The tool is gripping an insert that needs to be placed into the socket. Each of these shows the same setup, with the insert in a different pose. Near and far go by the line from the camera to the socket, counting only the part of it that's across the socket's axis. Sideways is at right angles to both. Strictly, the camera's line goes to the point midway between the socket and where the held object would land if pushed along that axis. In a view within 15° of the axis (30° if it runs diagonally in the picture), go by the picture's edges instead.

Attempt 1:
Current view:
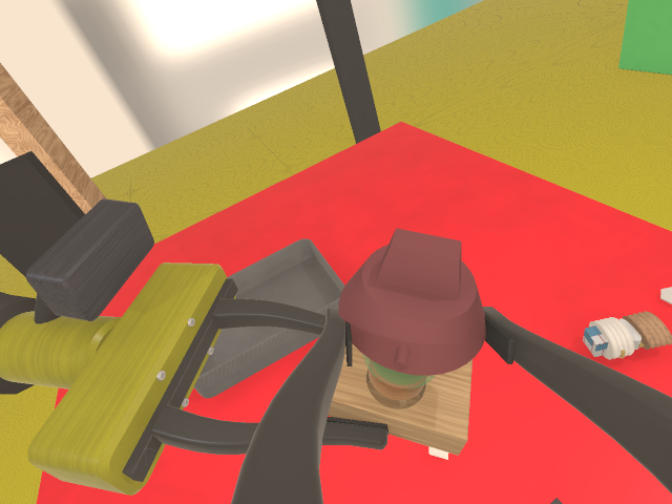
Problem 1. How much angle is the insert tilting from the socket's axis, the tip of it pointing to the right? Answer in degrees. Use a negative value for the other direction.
-1
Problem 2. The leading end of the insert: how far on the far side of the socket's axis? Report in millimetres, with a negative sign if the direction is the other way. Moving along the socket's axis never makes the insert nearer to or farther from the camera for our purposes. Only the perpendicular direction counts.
0.1
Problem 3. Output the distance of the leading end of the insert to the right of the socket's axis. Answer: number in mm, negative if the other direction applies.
-0.2
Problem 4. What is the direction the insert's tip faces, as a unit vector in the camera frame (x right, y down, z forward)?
[-0.02, 0.75, 0.66]

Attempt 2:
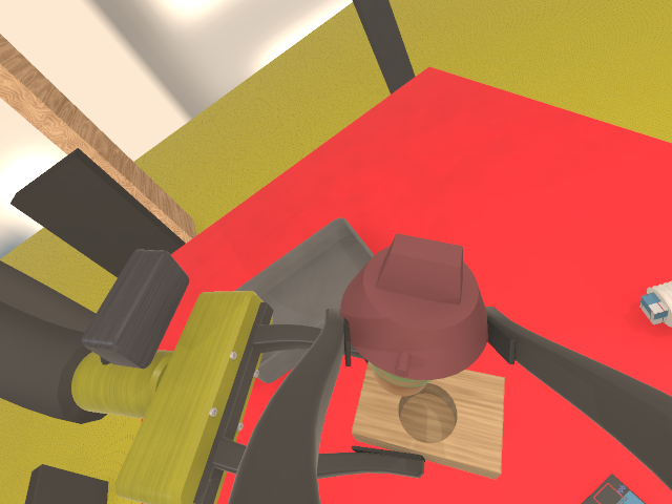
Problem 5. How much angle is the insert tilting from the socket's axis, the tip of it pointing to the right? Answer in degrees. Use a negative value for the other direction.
-10
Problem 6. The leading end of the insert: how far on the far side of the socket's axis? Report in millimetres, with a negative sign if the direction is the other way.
13.2
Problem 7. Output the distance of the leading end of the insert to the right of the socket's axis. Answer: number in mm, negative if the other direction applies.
-10.8
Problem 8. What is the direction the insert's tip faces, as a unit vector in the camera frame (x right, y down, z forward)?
[0.01, 0.71, 0.70]

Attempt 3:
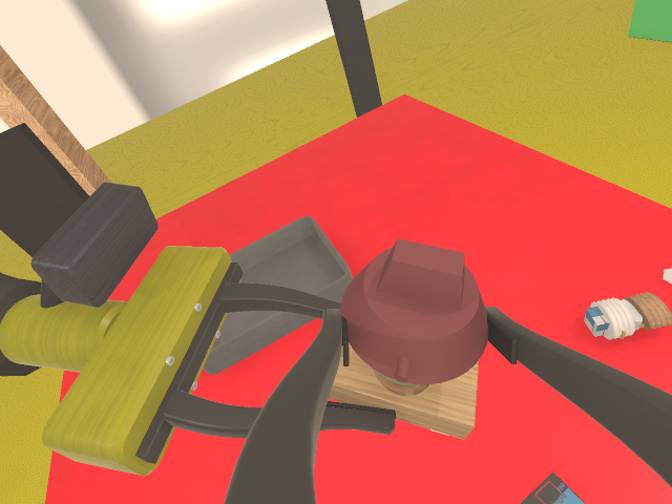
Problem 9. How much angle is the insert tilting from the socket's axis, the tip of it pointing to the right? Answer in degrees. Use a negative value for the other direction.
0
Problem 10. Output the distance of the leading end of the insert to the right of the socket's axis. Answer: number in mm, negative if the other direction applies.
-2.1
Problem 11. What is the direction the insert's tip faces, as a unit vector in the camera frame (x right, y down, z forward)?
[0.01, 0.66, 0.75]

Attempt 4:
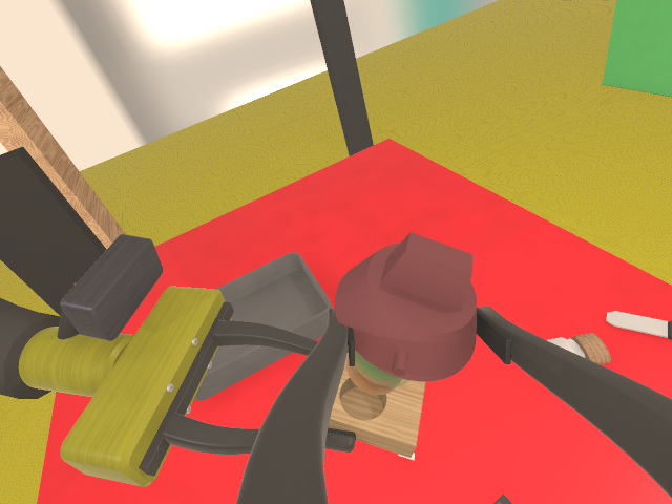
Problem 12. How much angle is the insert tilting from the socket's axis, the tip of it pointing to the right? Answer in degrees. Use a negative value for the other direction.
-10
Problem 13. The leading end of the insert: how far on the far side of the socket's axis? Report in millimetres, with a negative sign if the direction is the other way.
-10.8
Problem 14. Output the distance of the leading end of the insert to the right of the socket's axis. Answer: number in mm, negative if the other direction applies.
2.3
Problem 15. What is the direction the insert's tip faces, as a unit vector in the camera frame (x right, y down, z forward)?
[-0.21, 0.69, 0.70]

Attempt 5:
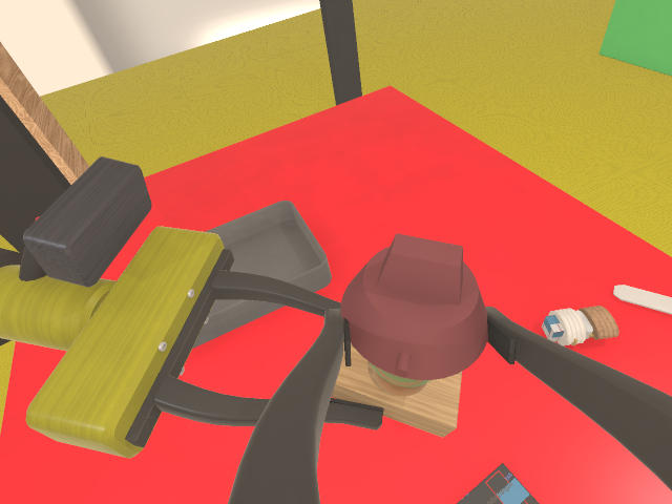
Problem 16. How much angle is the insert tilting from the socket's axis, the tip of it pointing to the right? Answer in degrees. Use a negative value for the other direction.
8
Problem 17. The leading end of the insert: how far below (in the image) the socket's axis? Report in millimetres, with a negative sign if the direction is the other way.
6.1
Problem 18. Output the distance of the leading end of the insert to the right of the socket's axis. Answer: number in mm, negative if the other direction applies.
-1.2
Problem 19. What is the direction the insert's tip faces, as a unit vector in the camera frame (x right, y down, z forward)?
[0.01, 0.71, 0.70]

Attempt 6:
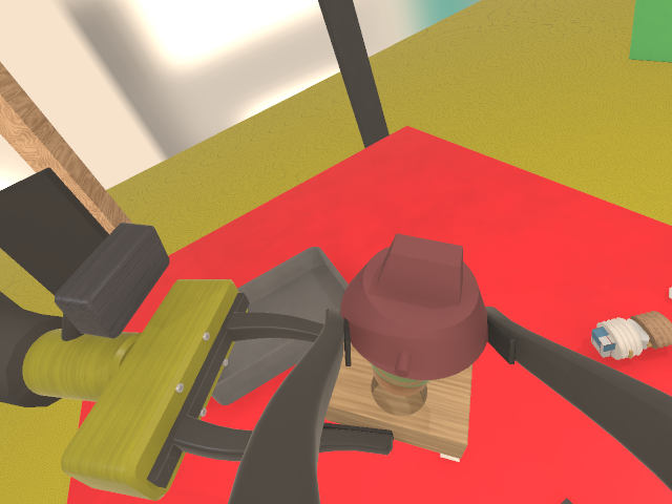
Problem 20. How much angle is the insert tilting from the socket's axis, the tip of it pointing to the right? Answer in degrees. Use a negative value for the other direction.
-3
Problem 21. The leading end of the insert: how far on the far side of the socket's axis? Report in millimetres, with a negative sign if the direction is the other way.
0.4
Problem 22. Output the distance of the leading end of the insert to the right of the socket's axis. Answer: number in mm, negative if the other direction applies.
-0.4
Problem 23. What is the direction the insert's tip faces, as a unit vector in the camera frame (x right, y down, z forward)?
[0.01, 0.71, 0.70]

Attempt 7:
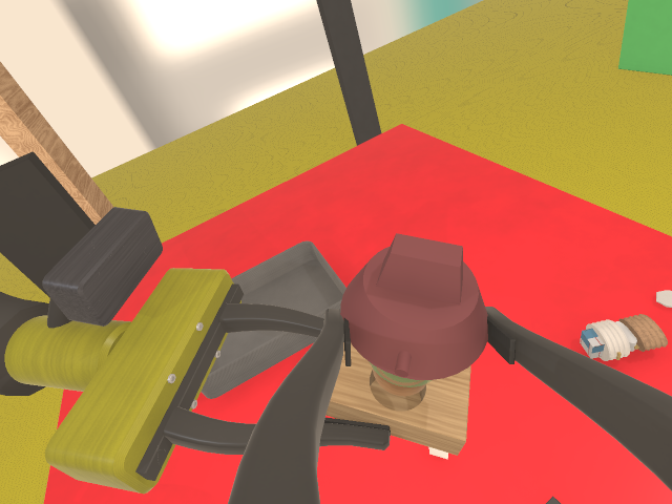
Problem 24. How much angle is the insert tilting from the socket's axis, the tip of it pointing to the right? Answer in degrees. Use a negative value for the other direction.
0
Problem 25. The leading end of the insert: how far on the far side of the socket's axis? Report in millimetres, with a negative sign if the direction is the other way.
0.0
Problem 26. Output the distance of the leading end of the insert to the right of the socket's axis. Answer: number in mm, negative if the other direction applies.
0.0
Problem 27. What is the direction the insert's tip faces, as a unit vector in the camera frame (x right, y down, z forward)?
[0.01, 0.71, 0.70]
